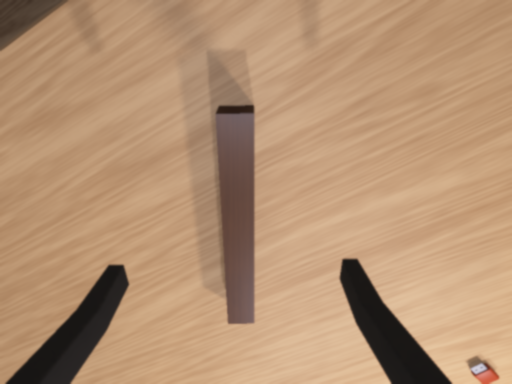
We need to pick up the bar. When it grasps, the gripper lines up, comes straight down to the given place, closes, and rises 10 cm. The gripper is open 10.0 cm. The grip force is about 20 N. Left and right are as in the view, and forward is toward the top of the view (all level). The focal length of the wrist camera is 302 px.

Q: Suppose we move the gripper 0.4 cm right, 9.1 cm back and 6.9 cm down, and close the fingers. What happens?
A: It's held firmly, and lifts cleanly.

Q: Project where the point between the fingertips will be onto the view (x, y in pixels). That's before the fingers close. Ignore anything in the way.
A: [246, 299]

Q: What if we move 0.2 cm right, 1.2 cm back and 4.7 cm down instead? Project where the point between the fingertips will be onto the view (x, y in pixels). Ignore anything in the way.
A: [241, 234]

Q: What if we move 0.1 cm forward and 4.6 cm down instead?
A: [237, 217]

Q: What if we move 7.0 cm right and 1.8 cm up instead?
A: [400, 300]

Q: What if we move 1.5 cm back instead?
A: [235, 295]

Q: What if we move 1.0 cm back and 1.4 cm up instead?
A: [232, 312]

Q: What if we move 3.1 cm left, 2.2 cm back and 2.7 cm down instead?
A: [183, 270]

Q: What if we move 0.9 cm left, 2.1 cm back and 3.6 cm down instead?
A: [223, 257]

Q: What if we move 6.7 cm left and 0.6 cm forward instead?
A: [86, 263]
